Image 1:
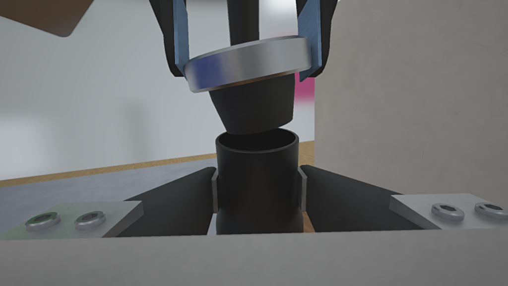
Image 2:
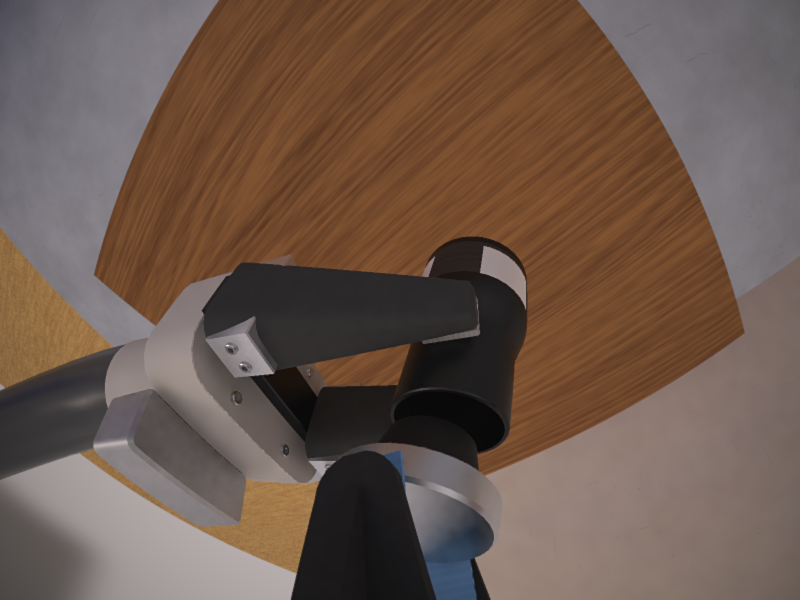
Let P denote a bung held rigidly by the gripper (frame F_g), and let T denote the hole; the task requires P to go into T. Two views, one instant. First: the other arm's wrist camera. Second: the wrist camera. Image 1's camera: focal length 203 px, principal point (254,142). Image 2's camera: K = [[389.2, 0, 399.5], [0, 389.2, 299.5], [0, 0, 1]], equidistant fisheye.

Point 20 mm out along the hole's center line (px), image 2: (435,487)
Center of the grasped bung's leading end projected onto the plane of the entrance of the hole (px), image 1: (259,139)
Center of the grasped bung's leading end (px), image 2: (430,447)
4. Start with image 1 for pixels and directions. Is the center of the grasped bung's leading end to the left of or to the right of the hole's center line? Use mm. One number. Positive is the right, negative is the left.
1.1
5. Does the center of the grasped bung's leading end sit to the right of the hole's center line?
Yes
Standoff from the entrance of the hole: 7.0 mm
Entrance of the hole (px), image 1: (256,136)
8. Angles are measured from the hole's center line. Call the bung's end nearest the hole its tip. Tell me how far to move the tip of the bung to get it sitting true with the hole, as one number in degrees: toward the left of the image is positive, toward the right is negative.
10°
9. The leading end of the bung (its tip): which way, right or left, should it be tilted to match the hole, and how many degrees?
Left, 10°
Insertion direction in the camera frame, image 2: [0.25, -0.63, 0.74]
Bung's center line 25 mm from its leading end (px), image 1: (246,57)
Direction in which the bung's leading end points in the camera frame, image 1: [0.20, 0.93, 0.31]
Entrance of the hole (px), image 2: (448,426)
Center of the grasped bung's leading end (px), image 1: (259,123)
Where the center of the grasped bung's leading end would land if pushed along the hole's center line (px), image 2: (435,427)
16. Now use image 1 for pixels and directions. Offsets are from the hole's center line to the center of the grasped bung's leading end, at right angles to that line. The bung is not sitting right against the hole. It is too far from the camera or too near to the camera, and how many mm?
Too near to the camera, by 4.2 mm.
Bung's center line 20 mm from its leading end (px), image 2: (413,504)
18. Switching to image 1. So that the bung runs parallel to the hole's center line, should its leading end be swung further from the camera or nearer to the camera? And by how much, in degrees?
Further, 1°
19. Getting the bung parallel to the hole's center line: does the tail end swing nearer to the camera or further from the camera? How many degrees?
Nearer, 1°
